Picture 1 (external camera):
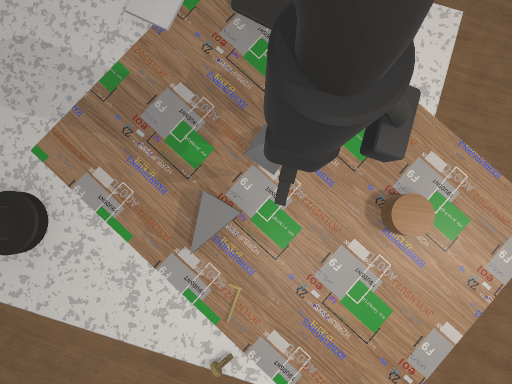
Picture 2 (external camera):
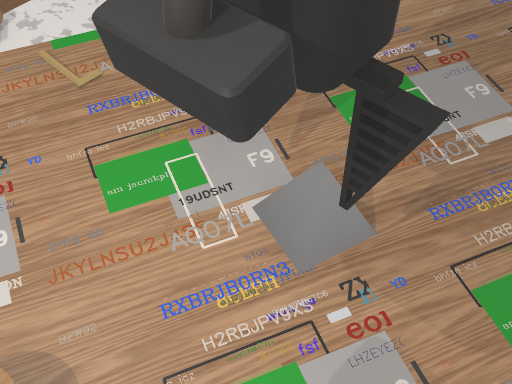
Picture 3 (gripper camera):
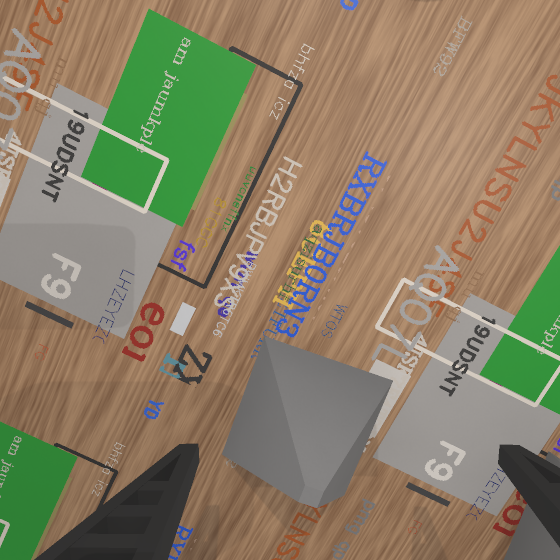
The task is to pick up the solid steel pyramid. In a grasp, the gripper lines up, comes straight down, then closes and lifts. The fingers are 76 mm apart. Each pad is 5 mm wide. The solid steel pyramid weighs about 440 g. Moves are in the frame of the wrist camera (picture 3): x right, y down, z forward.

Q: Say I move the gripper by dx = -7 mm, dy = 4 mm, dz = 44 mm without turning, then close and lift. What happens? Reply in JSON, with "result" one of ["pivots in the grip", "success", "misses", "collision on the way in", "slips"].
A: {"result": "slips"}
